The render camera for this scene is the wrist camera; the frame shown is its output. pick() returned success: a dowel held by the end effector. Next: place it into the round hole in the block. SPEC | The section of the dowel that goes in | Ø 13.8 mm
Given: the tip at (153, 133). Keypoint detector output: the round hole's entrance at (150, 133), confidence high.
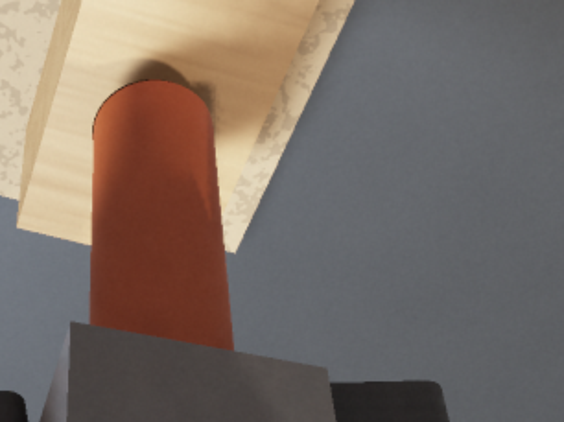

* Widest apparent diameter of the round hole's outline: 118 px
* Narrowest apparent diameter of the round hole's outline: 103 px
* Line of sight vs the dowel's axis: 35°
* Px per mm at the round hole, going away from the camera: 7.4
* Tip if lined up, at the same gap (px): (151, 155)
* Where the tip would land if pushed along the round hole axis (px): (152, 111)
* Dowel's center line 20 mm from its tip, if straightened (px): (158, 238)
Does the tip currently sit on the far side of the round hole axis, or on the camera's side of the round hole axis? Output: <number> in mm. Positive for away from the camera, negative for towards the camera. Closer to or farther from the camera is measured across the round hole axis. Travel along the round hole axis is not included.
-2.9
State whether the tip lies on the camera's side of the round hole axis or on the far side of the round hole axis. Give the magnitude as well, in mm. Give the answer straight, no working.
2.9 mm to the camera's side
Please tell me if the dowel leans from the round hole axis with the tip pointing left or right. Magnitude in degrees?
0°
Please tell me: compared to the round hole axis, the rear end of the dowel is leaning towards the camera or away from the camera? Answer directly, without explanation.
Away
